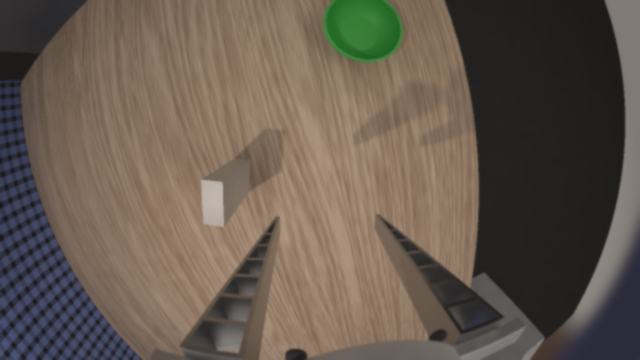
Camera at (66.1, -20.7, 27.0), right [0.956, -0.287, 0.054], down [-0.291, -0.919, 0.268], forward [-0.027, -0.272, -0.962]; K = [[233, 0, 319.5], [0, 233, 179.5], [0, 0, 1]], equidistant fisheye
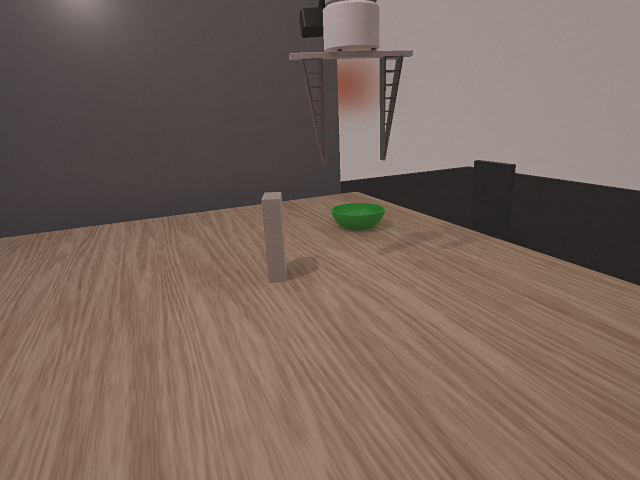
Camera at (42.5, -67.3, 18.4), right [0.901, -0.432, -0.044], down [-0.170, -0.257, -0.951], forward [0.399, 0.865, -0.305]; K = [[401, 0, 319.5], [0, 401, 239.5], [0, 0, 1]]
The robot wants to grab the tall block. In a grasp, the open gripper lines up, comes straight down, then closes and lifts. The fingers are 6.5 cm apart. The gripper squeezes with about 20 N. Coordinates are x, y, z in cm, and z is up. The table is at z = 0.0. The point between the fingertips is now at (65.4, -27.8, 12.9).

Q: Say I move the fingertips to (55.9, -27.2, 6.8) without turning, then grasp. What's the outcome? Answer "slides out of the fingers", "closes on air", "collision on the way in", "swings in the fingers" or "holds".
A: holds
